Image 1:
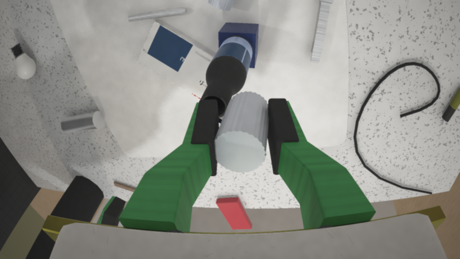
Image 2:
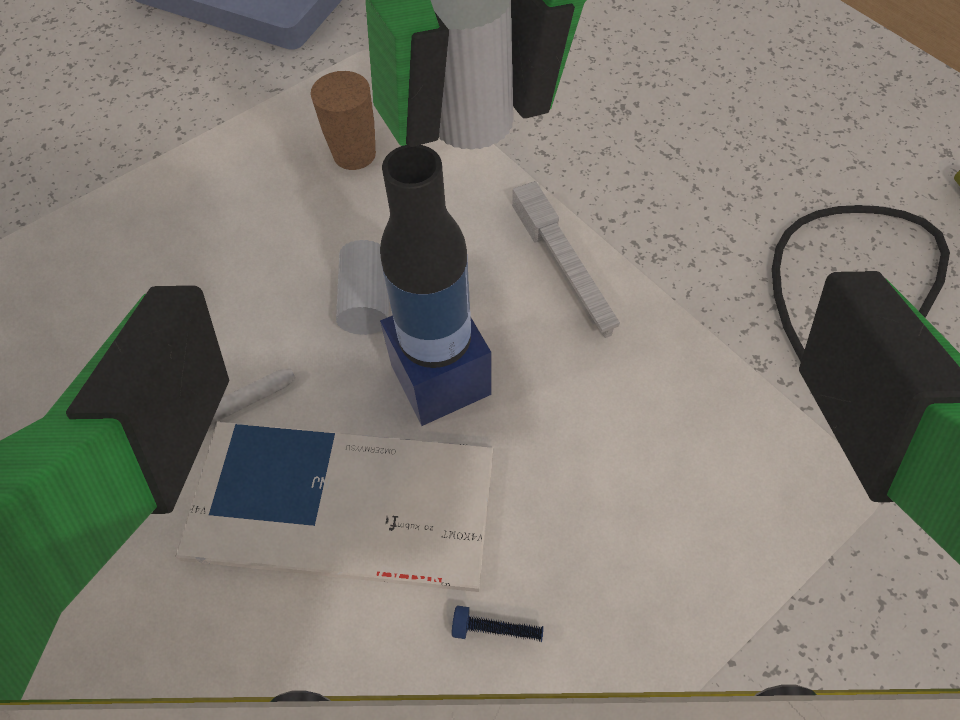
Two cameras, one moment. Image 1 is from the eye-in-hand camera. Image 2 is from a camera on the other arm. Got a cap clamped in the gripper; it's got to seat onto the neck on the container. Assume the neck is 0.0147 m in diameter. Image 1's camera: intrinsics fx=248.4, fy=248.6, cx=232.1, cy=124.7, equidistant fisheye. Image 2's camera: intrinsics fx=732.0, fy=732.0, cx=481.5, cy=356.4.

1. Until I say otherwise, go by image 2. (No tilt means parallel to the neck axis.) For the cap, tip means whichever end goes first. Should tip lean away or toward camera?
away
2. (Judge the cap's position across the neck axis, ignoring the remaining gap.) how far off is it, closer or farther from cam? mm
farther, 8.7 mm
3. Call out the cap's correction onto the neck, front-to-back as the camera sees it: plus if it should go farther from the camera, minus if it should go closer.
-8.7 mm
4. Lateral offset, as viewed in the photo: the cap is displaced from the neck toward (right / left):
Right
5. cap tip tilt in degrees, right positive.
2
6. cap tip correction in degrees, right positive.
-2
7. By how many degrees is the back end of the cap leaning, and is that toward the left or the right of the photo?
2°, toward the left.
